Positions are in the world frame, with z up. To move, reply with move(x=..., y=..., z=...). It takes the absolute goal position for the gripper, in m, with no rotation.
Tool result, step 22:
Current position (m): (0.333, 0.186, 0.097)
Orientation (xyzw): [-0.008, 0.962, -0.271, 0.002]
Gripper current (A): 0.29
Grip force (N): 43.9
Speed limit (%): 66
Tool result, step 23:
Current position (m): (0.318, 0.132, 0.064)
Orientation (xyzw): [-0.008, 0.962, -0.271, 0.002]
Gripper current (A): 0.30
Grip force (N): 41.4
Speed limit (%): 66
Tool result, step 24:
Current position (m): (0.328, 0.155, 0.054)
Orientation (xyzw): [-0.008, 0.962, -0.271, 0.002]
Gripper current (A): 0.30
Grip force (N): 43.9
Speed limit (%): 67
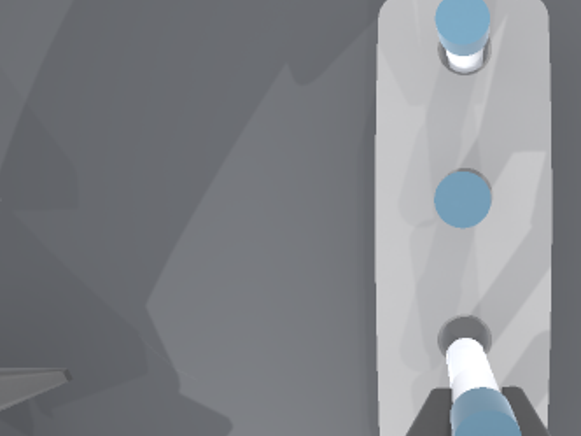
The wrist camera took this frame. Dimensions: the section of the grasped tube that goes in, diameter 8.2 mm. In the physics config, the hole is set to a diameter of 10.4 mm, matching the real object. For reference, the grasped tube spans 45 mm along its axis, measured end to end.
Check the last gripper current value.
0.30 A
